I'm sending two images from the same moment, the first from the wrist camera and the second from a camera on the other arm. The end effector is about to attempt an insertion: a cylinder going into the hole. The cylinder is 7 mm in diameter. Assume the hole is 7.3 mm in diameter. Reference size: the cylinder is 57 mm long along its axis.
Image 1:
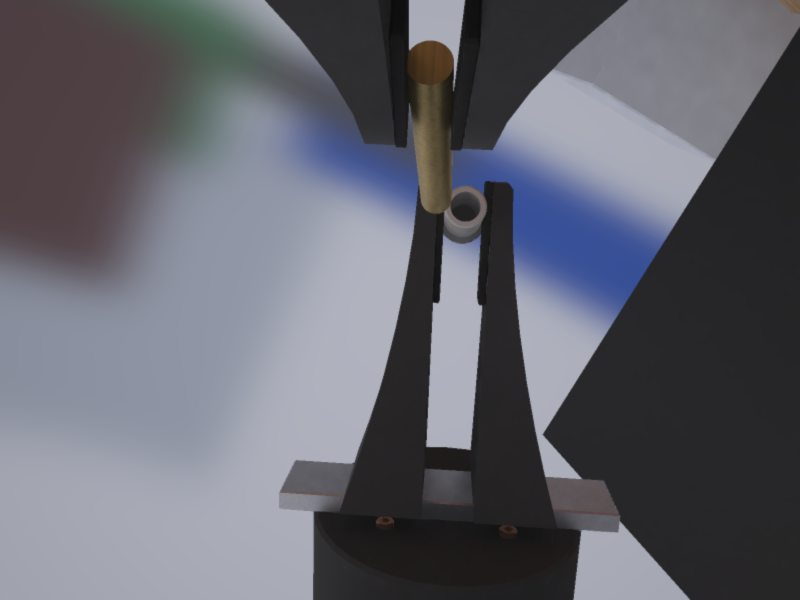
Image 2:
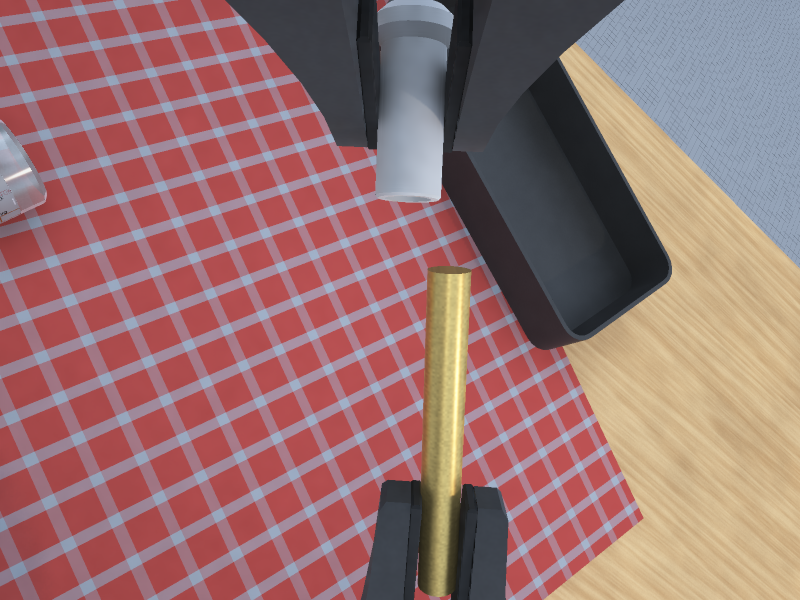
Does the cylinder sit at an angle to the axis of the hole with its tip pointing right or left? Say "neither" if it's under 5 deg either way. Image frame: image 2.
neither
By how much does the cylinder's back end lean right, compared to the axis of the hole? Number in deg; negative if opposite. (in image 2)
0.6
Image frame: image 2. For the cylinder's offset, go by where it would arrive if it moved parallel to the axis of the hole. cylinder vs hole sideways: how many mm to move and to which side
7.0 mm, left
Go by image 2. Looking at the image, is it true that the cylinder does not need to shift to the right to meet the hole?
Yes
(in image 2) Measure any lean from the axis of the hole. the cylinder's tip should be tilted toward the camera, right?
no
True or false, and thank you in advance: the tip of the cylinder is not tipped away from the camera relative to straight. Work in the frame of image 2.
True
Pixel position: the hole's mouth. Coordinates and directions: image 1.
(465, 206)
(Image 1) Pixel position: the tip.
(436, 199)
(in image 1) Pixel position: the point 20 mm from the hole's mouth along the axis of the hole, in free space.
(468, 193)
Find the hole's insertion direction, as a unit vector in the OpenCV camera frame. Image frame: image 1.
[0.05, 0.00, 1.00]
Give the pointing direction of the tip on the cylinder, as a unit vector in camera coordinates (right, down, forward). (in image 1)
[0.06, 0.19, 0.98]
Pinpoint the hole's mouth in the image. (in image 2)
(407, 199)
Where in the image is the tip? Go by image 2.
(449, 269)
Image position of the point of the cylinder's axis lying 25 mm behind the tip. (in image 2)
(443, 417)
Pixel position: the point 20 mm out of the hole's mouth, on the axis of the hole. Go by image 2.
(402, 325)
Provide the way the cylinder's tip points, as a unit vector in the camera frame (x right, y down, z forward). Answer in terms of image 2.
[0.02, -0.97, -0.23]
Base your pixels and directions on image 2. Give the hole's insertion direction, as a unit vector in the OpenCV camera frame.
[0.04, -1.00, -0.04]
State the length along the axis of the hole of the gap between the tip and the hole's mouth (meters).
0.0109
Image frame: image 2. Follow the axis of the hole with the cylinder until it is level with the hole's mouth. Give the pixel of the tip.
(452, 200)
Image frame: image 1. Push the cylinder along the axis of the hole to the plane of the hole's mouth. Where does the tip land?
(436, 205)
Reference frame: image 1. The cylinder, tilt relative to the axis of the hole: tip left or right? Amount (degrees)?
0.4 deg right
